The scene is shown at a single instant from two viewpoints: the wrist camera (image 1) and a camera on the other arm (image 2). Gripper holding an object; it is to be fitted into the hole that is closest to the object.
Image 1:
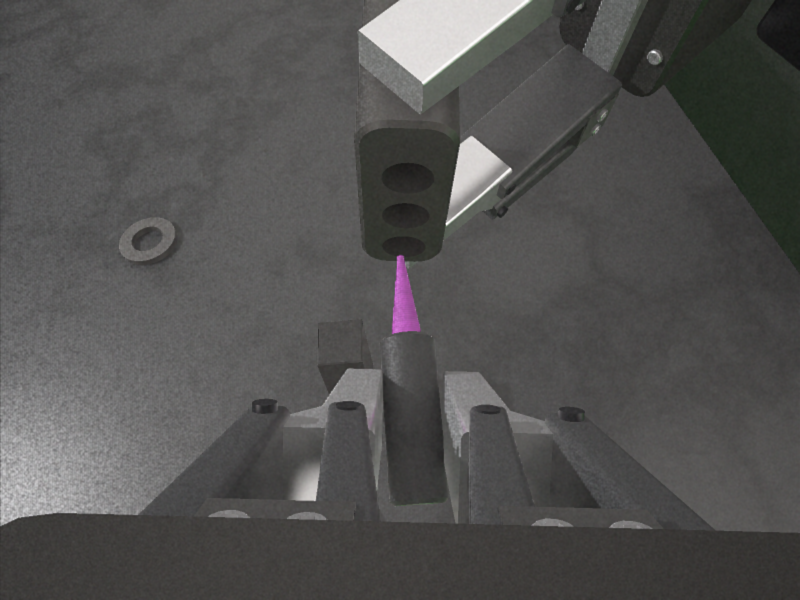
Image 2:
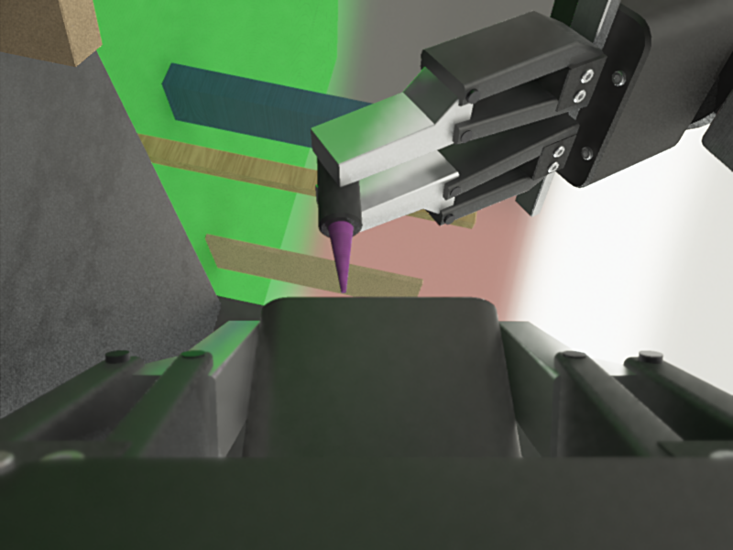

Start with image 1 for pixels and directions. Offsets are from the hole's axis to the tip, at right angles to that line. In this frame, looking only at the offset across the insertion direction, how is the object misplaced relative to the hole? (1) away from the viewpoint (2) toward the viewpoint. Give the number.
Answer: 1
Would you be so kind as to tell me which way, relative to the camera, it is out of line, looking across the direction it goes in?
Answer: Away from the camera
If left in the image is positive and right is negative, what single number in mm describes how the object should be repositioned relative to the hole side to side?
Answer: -1.1 mm
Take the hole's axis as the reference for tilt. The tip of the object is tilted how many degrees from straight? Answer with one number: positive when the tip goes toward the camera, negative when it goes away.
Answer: +3.6°
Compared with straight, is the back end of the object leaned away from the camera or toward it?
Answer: Away from the camera
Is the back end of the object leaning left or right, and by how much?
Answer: Right, 5.5°
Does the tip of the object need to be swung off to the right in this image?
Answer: Yes.
